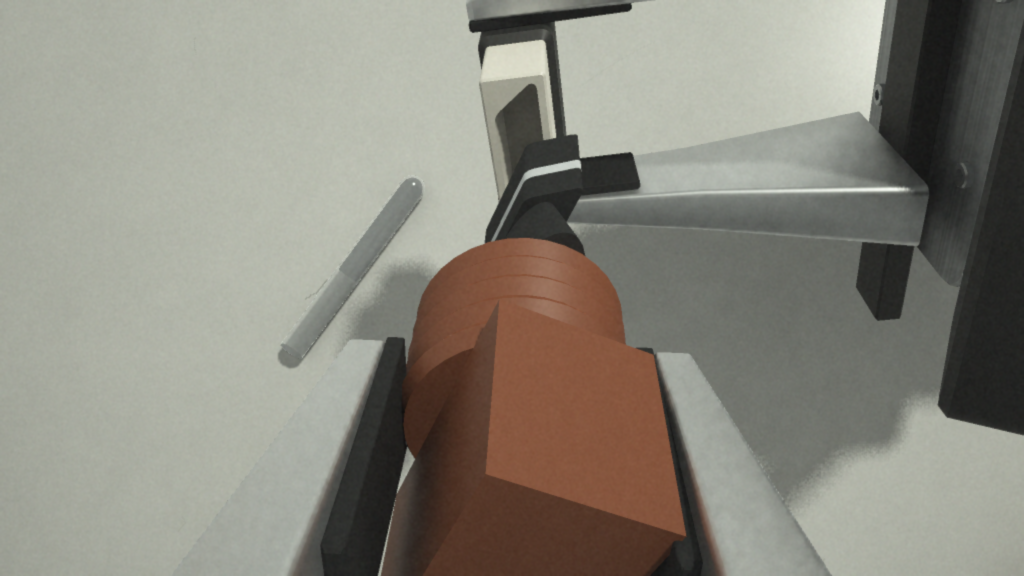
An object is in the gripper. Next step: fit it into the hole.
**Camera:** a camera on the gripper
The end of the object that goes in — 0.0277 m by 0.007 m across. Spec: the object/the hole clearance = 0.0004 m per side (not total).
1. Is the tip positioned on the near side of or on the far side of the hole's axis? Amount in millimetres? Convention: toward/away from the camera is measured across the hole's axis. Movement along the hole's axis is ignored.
far side, 2 mm

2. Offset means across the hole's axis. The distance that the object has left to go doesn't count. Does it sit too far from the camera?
Yes.
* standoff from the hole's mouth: 8 mm
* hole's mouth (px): (523, 163)

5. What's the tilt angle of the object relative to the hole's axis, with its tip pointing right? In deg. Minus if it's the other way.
0
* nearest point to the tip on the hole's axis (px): (523, 184)
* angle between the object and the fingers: 6°

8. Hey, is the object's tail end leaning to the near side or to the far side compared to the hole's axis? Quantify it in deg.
0°

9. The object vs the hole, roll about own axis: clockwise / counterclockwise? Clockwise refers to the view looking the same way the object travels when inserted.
clockwise

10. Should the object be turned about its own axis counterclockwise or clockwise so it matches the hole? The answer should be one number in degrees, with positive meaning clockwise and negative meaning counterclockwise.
-31
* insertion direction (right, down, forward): [0.03, -0.58, 0.82]
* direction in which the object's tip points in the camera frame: [0.03, -0.58, 0.81]
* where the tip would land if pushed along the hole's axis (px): (525, 174)
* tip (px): (524, 194)
